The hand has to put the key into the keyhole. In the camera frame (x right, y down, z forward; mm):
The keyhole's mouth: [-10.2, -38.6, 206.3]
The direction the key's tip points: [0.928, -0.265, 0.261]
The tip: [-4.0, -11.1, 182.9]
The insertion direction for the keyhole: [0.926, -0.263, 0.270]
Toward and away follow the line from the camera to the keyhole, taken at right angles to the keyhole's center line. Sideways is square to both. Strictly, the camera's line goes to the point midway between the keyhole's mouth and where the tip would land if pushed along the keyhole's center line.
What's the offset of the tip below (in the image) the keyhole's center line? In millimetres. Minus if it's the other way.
24.9
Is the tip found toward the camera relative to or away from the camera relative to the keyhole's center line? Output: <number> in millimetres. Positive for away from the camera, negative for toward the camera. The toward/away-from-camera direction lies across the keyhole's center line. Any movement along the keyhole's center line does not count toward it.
-25.7
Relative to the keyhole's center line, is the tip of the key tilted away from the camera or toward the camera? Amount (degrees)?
Toward, 1°
